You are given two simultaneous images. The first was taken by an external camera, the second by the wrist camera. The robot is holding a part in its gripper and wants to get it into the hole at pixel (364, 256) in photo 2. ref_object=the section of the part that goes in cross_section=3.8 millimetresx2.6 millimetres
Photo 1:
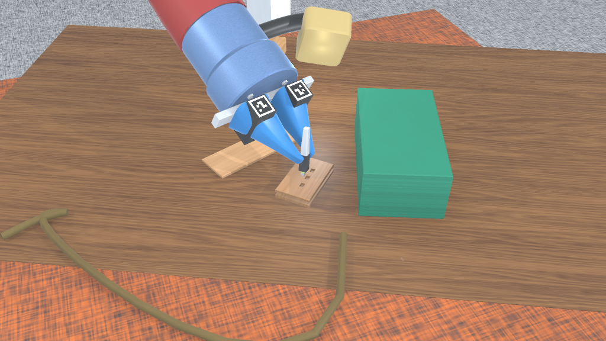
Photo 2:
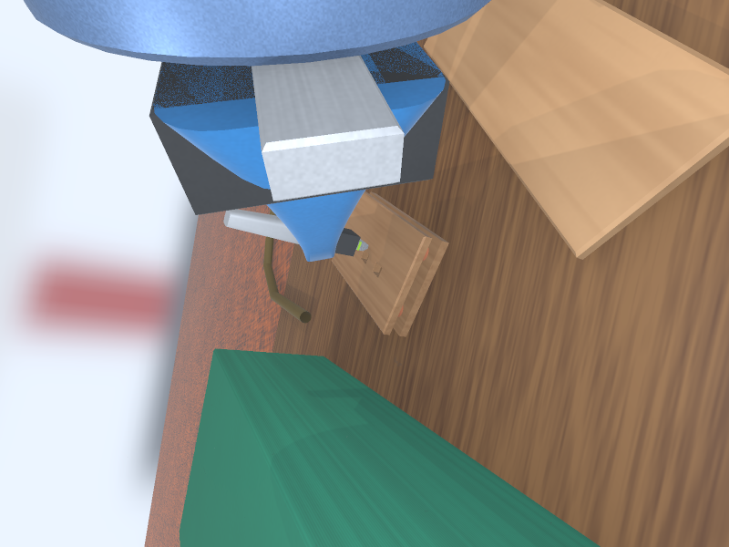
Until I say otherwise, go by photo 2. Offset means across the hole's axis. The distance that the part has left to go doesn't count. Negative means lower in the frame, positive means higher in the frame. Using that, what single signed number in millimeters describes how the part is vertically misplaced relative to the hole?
+3 mm
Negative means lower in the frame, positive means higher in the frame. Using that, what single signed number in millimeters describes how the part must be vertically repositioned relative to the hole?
-3 mm
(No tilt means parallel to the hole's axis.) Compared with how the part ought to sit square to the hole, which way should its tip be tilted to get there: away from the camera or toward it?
Toward it
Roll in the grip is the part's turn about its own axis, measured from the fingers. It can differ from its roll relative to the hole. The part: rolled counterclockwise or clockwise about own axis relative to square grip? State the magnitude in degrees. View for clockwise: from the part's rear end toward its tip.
Unclear from this view: probably between 1 degree clockwise and 36 degrees counterclockwise. I'd look again from closer, or from another side.
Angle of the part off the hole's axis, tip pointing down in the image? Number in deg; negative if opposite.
-1
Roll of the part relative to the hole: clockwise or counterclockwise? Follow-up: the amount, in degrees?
Unclear from this view: somewhere between 7 degrees clockwise and 30 degrees counterclockwise. A closer look or another angle would help.
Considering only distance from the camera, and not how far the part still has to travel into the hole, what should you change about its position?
Move it farther from the camera
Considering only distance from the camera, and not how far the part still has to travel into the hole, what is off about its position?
It is too close to the camera
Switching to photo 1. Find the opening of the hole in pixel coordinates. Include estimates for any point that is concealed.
(307, 177)
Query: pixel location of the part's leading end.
(303, 175)
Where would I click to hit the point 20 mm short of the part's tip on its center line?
(304, 153)
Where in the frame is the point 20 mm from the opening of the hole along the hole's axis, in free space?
(307, 157)
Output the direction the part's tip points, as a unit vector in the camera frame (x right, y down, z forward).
[-0.05, 0.84, 0.53]
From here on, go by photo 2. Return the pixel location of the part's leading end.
(366, 245)
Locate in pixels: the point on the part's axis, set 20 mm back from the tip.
(308, 233)
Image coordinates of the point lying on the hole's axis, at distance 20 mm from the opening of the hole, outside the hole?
(304, 243)
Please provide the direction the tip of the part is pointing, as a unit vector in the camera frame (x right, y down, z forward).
[0.81, 0.12, 0.58]
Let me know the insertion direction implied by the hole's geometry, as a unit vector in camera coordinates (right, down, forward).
[0.87, 0.17, 0.47]
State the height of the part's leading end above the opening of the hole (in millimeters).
1
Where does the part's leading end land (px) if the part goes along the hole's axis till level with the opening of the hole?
(368, 246)
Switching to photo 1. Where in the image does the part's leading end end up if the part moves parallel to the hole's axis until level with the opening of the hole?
(303, 176)
